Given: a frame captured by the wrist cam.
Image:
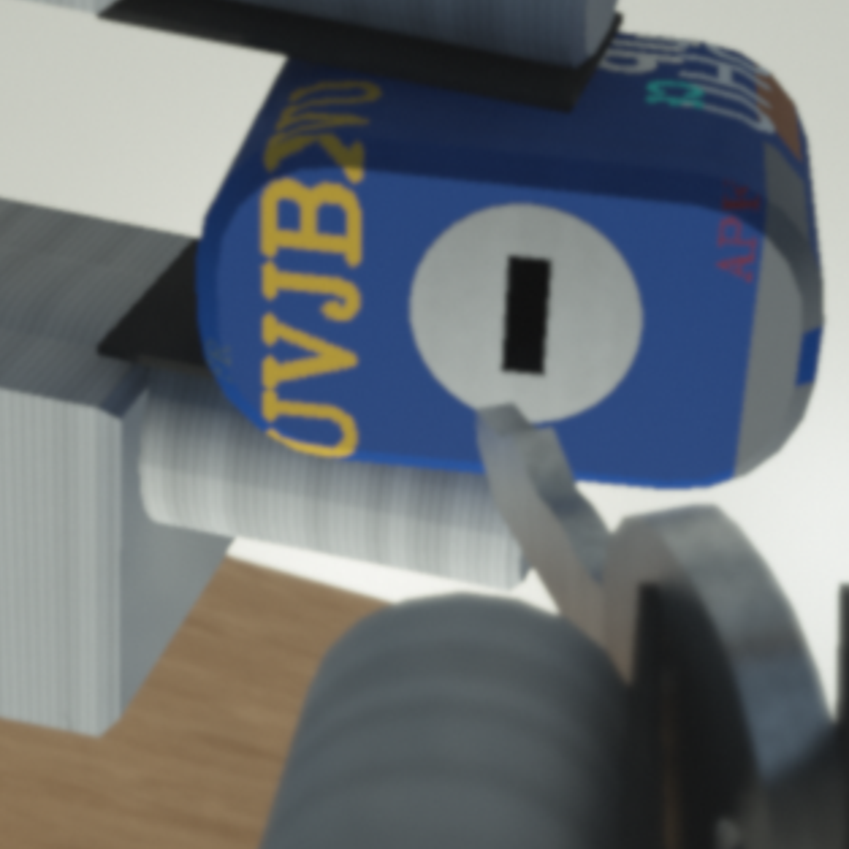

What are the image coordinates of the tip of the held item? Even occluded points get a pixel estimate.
[495, 422]
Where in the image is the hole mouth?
[526, 316]
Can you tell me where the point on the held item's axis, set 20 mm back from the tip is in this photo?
[618, 617]
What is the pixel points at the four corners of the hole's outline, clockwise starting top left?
[507, 254], [552, 258], [544, 376], [500, 371]
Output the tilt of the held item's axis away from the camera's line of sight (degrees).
29
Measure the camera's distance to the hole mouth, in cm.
12.3 cm
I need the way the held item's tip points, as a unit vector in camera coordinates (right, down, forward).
[-0.35, -0.55, 0.76]
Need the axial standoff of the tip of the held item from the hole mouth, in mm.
10
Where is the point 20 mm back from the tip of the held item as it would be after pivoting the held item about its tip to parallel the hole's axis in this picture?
[459, 625]
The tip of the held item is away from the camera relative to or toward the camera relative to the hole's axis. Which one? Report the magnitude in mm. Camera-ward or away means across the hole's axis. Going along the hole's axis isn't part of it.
2 mm away
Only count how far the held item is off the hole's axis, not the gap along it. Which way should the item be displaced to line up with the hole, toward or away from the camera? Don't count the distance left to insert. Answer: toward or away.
toward
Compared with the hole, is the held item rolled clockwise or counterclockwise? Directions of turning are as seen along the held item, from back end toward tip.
counterclockwise
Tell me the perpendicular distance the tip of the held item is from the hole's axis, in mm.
2
